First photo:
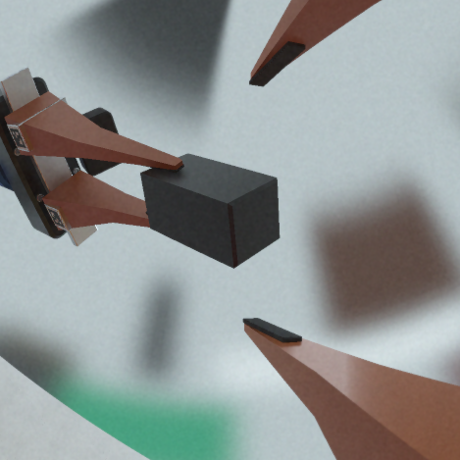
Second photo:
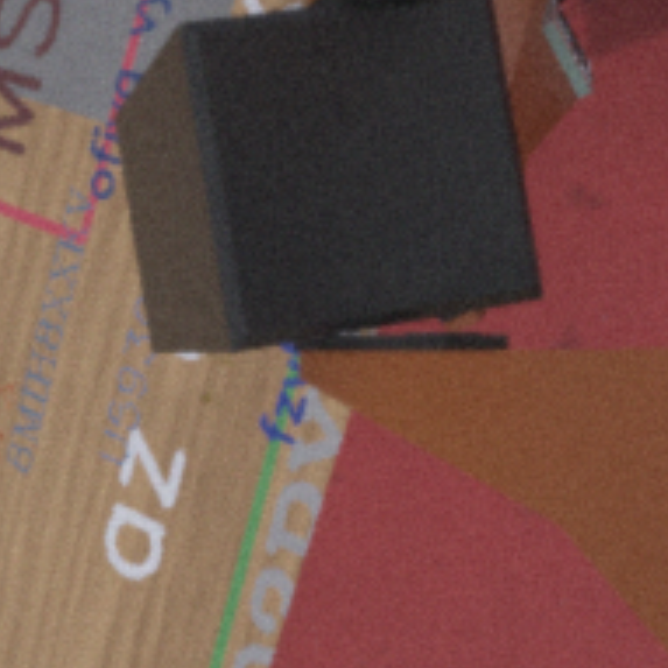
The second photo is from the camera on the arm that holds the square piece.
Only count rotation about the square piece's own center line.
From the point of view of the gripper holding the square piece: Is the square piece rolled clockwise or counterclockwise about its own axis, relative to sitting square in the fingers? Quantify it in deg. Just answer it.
Counterclockwise, 11.1°
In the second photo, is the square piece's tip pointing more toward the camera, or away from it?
Away
